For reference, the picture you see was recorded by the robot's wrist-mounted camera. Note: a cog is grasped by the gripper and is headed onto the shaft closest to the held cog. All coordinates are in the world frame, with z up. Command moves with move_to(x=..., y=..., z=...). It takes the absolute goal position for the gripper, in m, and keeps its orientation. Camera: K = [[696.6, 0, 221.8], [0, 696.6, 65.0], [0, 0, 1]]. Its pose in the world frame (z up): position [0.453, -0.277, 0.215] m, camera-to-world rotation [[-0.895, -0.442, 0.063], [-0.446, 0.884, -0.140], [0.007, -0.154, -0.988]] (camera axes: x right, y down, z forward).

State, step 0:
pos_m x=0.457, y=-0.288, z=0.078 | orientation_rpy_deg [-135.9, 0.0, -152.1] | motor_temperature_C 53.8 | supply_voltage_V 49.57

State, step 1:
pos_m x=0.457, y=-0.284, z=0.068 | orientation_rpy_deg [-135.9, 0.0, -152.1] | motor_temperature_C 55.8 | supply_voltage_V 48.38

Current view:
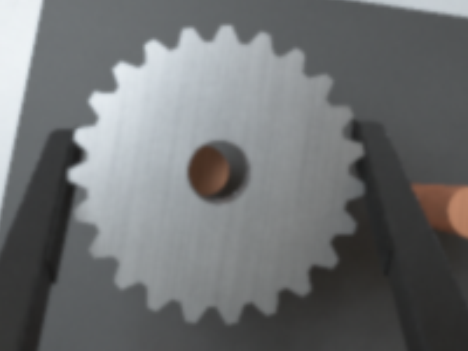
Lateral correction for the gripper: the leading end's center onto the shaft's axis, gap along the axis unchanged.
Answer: move_to(x=0.460, y=-0.283, z=0.068)
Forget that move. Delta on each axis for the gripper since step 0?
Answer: x=0.000, y=0.004, z=-0.010
